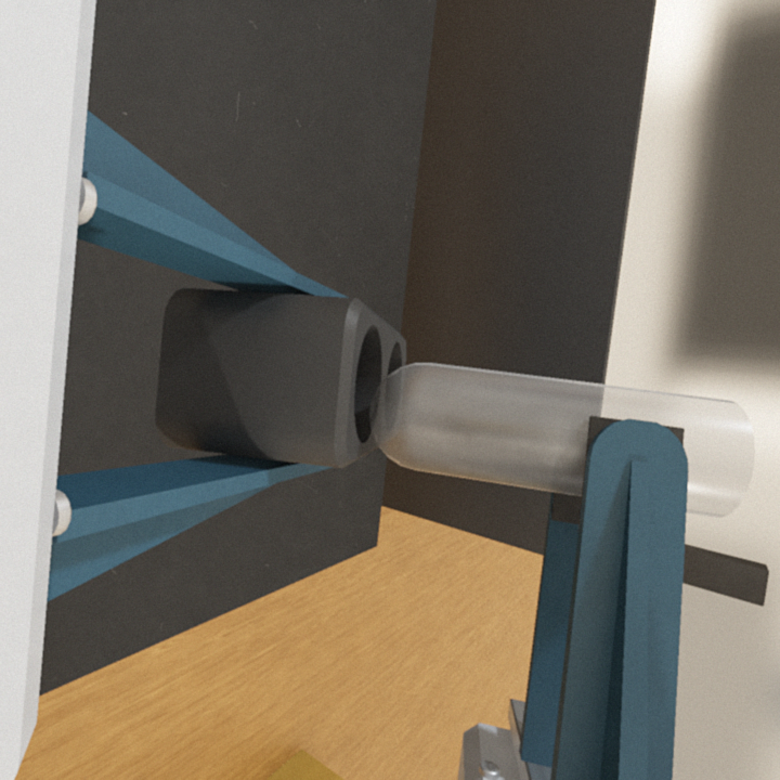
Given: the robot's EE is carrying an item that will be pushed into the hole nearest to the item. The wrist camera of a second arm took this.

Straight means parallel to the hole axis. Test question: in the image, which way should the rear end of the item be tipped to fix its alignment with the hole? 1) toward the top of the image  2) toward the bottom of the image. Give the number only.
1

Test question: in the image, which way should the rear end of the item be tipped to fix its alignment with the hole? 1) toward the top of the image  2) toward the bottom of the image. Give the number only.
1

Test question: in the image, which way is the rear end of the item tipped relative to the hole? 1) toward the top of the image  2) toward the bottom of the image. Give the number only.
2

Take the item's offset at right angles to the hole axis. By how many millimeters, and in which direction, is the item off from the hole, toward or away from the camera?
4.1 mm away from the camera

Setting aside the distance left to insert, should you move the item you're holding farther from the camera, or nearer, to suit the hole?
Nearer

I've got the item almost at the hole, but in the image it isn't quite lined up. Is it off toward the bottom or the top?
bottom
